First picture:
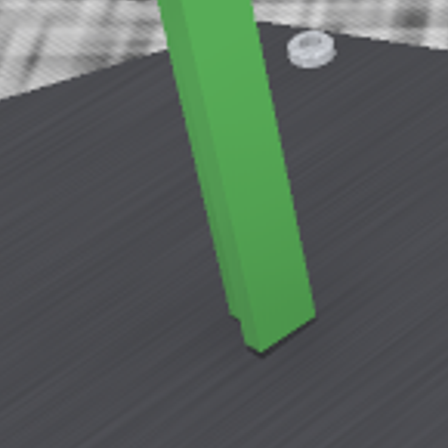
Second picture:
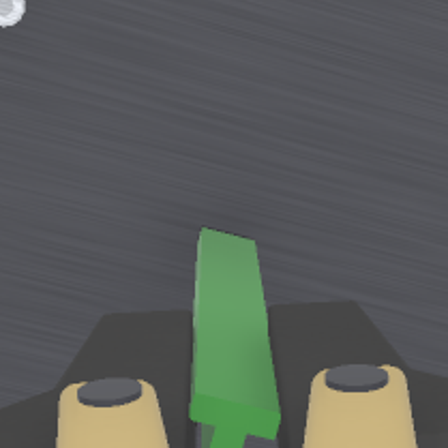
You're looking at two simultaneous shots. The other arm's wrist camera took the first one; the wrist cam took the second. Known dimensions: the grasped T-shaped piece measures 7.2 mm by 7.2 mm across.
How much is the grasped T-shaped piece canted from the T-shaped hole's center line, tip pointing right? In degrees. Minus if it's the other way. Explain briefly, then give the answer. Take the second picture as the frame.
Tip at (221, 259)
50 mm back along its center line: (225, 386)
If it were straight, that would be at (259, 357)
The difference has a component of 34.5 px left
At about 10.87 px/mm, that's 34.5 / 10.87 = 3.2 mm
Its rear end leans asin(3.2 / 50) = 4° that way, so its tip points right
Answer: 4
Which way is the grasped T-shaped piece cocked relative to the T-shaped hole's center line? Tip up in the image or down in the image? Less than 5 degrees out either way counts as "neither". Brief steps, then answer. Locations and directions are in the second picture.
Tip at (221, 259)
50 mm back along its center line: (225, 386)
If it were straight, that would be at (259, 357)
The difference has a component of 28.7 px down in the image
At about 10.58 px/mm, that's 28.7 / 10.58 = 2.7 mm
Its rear end leans asin(2.7 / 50) = 3° that way, so its tip points up in the image
Answer: neither
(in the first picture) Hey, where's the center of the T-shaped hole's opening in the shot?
(265, 324)
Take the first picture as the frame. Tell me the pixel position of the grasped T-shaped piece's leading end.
(264, 320)
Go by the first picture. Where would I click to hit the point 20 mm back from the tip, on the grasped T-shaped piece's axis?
(226, 149)
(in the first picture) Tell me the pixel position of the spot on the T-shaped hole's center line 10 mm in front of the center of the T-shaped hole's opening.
(247, 246)
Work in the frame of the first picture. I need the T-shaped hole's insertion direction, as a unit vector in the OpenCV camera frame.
[0.03, 0.71, 0.70]
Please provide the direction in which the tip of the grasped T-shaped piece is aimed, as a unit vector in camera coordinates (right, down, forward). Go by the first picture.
[0.06, 0.77, 0.64]
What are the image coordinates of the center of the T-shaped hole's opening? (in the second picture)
(221, 258)
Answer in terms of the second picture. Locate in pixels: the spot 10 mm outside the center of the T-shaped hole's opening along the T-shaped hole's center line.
(227, 273)
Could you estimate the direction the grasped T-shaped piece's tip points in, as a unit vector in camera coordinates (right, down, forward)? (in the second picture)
[-0.06, -0.20, 0.98]
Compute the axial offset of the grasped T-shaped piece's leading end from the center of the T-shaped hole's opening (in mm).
0.4
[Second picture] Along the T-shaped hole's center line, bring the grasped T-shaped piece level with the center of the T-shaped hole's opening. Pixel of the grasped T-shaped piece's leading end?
(221, 259)
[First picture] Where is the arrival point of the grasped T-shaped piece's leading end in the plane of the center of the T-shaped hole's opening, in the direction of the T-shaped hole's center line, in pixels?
(265, 323)
